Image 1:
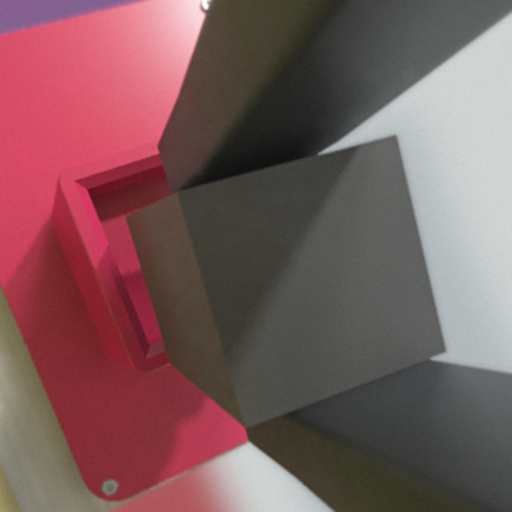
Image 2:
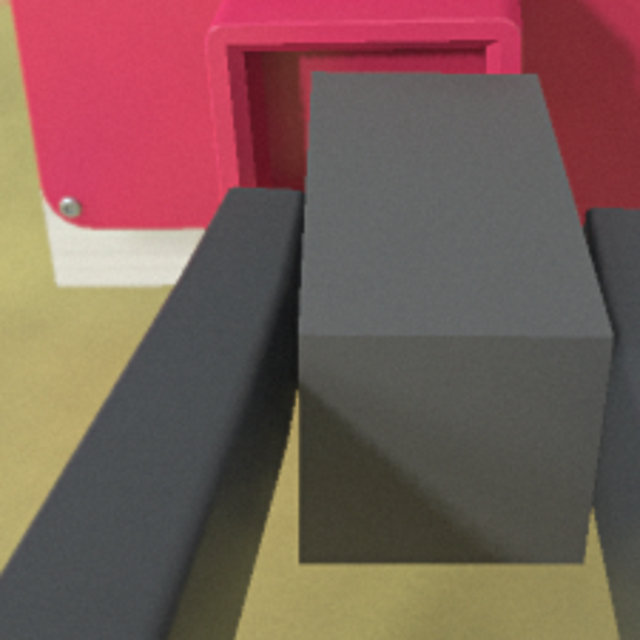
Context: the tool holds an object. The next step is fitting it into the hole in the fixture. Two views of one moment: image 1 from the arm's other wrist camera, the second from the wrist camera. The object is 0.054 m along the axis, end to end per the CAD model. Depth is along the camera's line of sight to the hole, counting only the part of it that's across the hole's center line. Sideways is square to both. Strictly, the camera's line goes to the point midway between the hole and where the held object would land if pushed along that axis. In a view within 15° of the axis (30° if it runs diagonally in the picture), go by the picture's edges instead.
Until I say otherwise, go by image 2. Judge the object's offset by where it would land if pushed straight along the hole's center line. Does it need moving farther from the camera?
Yes.
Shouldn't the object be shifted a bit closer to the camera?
No
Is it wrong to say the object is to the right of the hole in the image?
No
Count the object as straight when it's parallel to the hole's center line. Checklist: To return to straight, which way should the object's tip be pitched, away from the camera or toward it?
The tip should be pitched 2.4° away from the camera.
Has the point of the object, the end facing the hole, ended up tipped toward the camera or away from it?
Toward the camera
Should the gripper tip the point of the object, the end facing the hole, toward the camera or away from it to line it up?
Away from it
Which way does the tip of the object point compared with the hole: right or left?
Left
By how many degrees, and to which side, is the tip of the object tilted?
5.1° to the left
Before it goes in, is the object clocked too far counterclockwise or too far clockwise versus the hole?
clockwise
